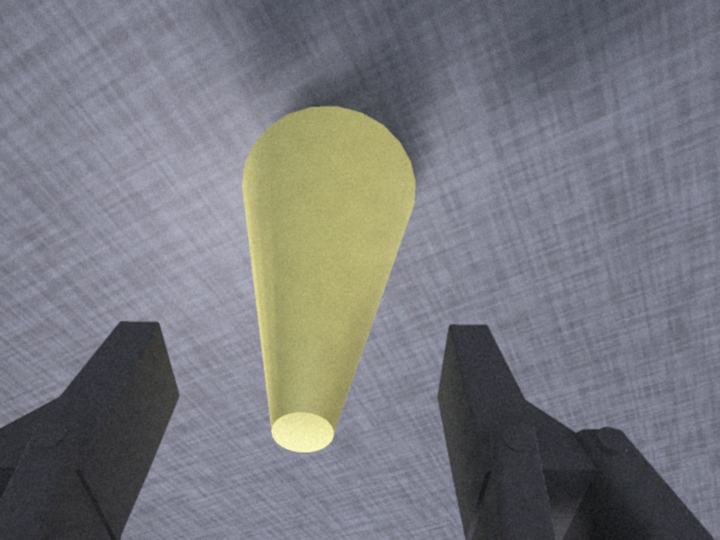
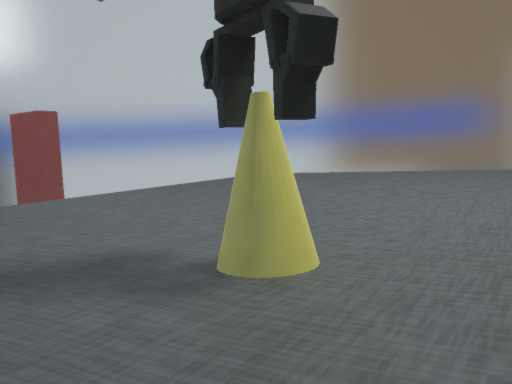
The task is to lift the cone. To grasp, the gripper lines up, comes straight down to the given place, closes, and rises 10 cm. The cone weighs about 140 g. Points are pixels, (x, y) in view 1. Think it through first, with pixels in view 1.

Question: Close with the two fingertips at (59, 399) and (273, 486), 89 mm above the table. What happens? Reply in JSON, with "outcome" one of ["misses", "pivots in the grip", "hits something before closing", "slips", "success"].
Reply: Way in: clear.
Between the pads: nothing. They close 27 mm to the side of it.
Answer: {"outcome": "misses"}
